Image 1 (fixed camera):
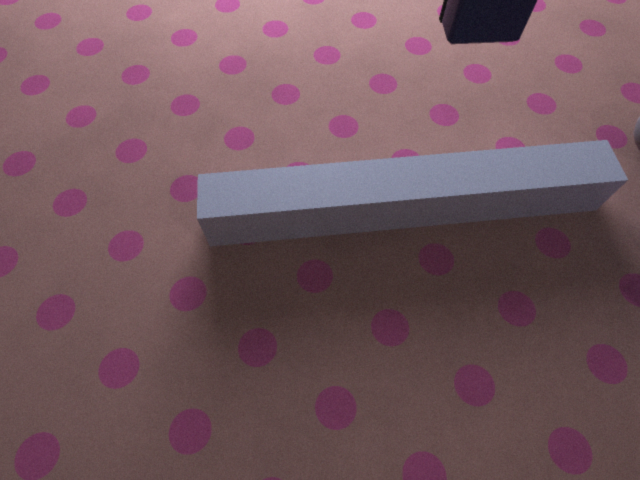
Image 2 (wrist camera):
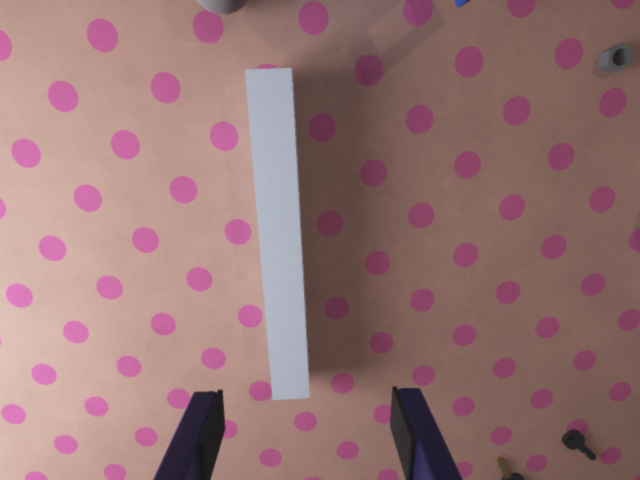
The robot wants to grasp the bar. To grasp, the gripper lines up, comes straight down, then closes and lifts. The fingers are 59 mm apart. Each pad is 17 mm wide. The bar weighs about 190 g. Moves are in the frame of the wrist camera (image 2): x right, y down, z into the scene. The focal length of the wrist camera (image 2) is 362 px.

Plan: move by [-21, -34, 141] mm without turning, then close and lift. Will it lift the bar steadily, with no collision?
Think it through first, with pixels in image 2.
Open fingertips: [246, 274] and [325, 274]
Their height above the table: 19 mm
Way in: clear.
The fingers overlap it by 13 mm from their tips.
Width at the pads: 28 mm
Once gripped, the pads press on it head-on.
Weight: about 190 g
Center of mass: [282, 246], 21 mm horizontally from the middle of where it's gripped
The pads can hold that.
Answer: Yes.
